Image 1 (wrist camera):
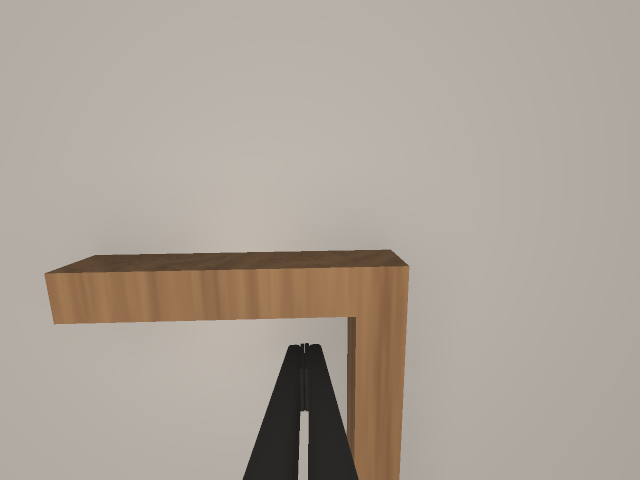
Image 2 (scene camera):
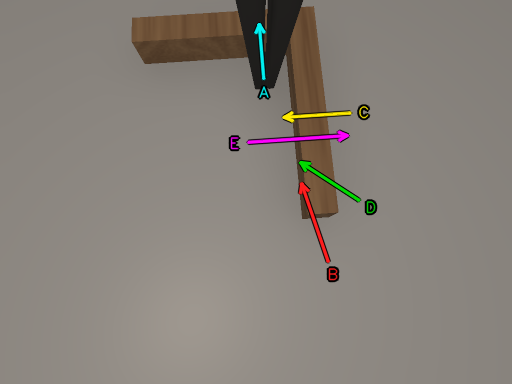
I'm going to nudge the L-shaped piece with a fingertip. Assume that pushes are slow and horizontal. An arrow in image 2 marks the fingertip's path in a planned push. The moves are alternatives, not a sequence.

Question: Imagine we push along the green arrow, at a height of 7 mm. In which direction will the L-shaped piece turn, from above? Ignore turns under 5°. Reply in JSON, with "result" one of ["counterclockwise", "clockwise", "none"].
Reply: {"result": "clockwise"}

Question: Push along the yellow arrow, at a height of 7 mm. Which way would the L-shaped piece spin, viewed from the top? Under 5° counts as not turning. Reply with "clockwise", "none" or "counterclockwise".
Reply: clockwise
